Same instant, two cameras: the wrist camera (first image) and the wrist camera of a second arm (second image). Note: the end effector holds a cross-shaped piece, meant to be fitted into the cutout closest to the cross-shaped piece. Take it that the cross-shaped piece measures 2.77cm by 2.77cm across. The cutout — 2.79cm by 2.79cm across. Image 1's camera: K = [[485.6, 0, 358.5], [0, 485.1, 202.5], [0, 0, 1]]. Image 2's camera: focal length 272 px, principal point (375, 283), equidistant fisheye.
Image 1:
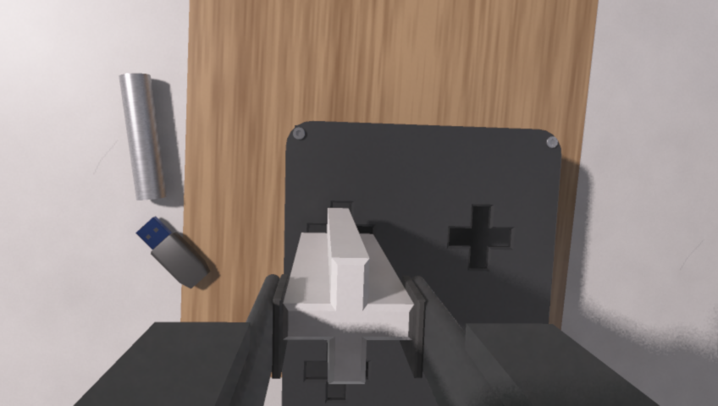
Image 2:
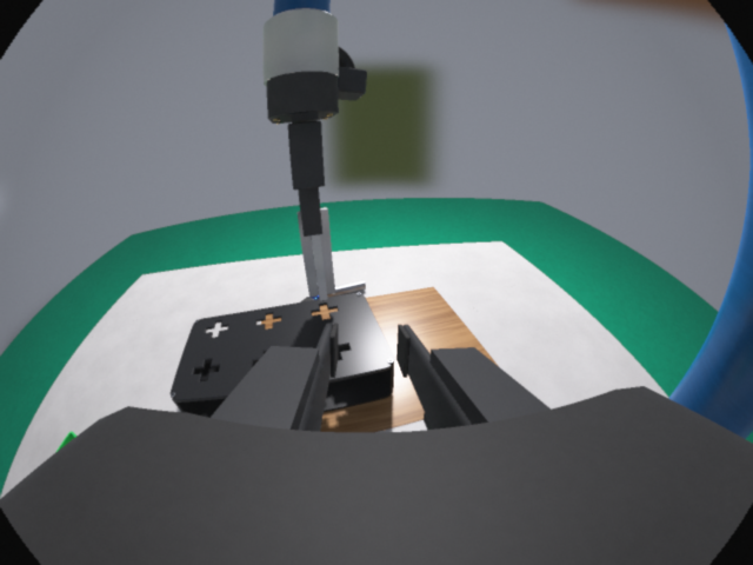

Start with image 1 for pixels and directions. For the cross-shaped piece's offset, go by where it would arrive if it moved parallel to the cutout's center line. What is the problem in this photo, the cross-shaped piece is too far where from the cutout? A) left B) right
A
